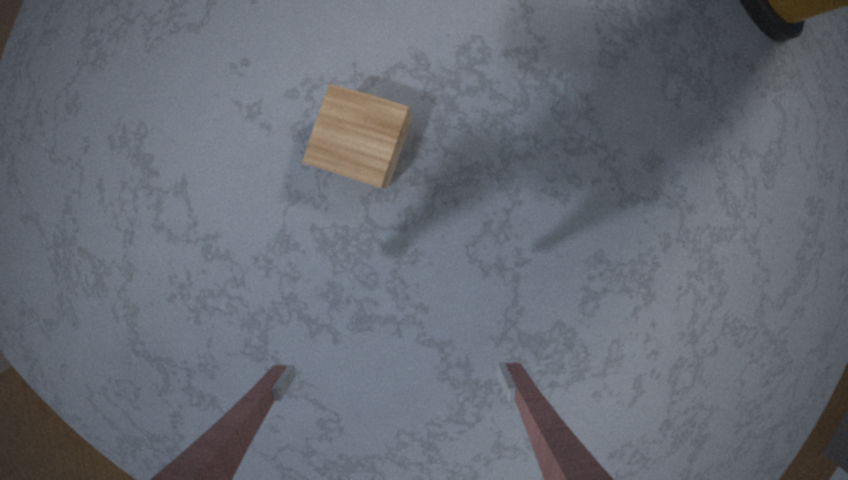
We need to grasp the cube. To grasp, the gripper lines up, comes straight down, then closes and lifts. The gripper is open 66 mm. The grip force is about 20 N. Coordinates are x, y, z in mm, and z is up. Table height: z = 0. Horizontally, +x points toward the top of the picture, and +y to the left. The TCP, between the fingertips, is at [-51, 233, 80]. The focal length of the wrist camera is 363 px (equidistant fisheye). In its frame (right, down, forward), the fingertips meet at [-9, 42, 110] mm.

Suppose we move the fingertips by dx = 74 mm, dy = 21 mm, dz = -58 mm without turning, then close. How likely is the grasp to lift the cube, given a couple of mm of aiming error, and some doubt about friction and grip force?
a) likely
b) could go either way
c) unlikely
a

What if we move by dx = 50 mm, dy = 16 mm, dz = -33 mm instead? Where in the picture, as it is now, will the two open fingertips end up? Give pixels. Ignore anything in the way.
[276, 210] and [444, 204]

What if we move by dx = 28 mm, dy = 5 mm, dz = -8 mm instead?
[280, 283] and [482, 279]
